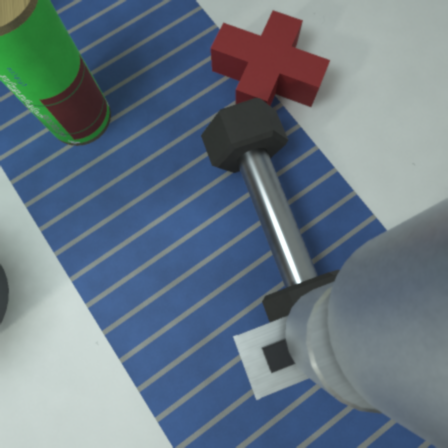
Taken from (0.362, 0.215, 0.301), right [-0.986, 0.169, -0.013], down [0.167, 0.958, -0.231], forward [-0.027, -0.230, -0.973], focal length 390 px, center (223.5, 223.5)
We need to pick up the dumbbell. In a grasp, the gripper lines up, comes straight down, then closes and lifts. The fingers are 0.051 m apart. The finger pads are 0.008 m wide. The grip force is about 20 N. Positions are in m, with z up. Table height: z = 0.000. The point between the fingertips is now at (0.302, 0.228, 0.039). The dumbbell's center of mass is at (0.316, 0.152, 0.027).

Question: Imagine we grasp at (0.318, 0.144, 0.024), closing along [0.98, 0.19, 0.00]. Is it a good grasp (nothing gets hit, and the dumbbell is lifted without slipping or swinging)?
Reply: Yes.
